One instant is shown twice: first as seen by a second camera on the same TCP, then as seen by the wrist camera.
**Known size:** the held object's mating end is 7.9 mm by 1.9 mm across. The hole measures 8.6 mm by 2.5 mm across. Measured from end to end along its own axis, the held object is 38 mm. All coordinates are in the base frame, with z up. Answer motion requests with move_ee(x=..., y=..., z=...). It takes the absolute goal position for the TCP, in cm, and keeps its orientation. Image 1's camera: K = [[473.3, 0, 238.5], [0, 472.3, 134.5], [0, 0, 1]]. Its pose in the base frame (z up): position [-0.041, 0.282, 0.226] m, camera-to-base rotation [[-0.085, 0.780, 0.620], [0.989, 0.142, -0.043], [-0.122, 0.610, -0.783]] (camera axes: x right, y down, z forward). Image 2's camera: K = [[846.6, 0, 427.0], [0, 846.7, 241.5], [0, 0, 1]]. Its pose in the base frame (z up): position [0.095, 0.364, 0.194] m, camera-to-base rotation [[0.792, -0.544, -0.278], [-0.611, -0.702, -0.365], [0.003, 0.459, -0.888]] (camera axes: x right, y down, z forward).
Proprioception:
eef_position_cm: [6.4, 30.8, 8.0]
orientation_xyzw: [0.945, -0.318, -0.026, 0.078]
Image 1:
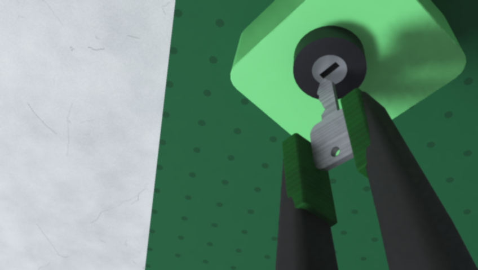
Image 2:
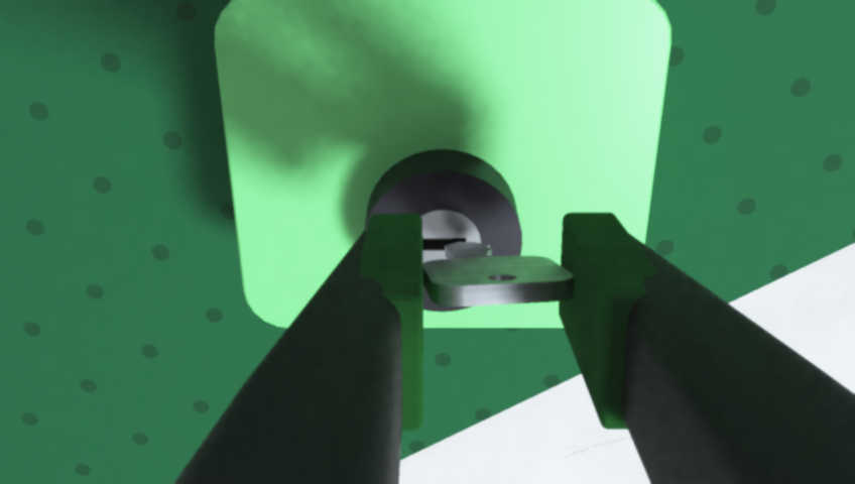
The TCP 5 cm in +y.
move_ee(x=6.4, y=35.8, z=8.0)
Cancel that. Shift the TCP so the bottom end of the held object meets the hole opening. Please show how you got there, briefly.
Now at [6.4, 30.8, 8.0]
Move by [-0.4, 0.1, -0.3]
x: 6.4 - 0.4 = 6.0
y: 30.8 + 0.1 = 30.9
z: 8.0 - 0.3 = 7.7
Final answer: move_ee(x=6.0, y=30.9, z=7.7)
